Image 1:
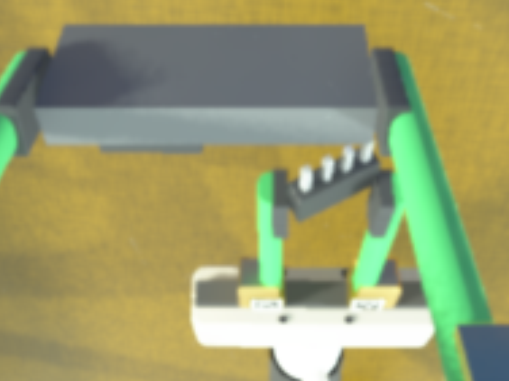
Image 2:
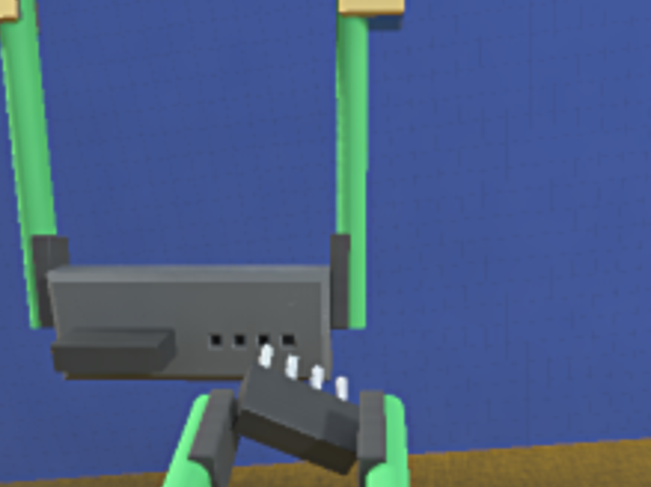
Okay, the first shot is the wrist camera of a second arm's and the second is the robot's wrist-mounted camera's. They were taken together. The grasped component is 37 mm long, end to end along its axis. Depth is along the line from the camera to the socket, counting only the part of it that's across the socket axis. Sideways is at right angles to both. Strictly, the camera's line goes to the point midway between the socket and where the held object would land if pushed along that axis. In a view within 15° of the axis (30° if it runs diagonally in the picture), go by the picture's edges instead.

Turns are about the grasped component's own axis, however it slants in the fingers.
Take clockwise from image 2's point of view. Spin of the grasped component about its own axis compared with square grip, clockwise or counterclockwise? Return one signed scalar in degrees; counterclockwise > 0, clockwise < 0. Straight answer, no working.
-27
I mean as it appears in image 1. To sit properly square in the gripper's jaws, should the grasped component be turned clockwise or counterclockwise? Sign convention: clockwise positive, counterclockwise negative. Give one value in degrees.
27
